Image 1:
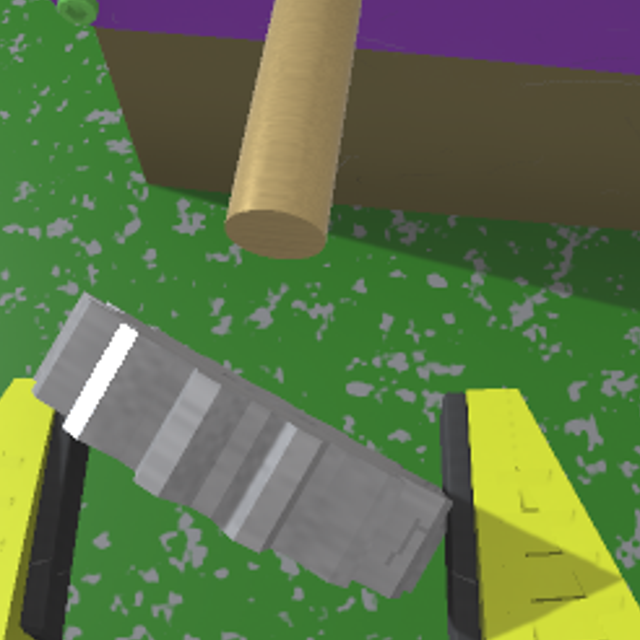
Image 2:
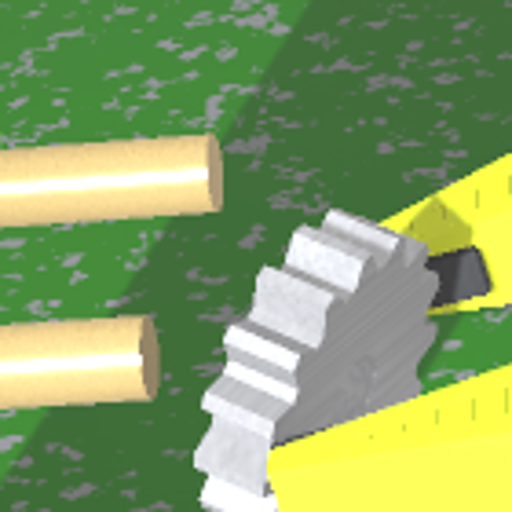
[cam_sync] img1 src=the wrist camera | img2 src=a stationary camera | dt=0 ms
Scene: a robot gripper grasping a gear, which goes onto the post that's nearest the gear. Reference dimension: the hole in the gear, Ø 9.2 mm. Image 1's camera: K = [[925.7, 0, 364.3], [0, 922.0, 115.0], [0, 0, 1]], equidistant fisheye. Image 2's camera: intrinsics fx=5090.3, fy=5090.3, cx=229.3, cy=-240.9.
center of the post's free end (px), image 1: [274, 235]
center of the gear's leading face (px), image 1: [270, 400]
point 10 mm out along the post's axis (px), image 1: [256, 341]
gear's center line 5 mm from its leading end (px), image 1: [241, 452]
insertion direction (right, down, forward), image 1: [0.11, -0.80, 0.59]
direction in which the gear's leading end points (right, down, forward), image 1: [0.48, -0.83, 0.27]
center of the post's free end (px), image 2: [149, 357]
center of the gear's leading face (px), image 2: [285, 365]
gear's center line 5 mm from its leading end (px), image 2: [325, 383]
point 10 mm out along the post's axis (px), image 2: [241, 351]
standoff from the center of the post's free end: 14 mm
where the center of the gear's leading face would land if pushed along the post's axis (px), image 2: [156, 373]
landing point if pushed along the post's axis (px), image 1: [294, 253]
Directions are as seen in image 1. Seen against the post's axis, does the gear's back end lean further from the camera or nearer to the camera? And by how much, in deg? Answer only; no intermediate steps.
20° further
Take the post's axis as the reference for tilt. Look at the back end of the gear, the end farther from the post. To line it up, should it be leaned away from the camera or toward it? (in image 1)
Toward it
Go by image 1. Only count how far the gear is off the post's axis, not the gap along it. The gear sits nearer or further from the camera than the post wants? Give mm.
Further, 3 mm.
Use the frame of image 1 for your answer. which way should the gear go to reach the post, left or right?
left
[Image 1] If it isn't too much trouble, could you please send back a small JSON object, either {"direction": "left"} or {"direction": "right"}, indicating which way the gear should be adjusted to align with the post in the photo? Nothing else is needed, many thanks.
{"direction": "left"}
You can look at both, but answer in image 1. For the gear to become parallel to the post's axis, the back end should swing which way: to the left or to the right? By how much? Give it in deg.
20° right
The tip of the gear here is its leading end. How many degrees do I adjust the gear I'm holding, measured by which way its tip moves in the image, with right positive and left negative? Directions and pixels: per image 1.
-20°
